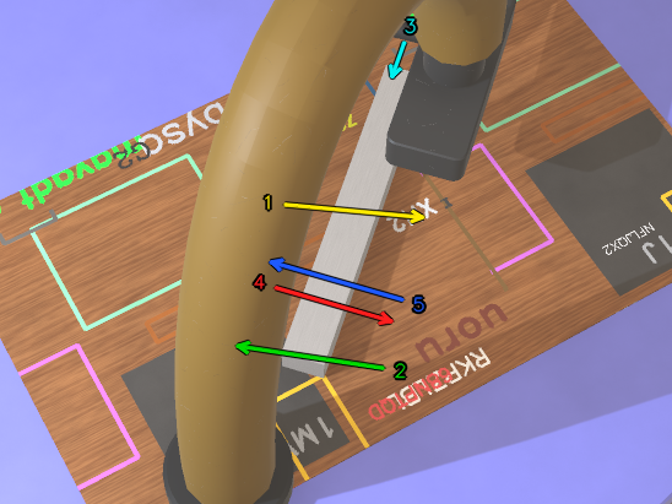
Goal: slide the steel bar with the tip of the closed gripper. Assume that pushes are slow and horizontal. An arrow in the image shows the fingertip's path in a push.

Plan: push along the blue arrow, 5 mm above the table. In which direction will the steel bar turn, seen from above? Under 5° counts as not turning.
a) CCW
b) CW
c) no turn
b
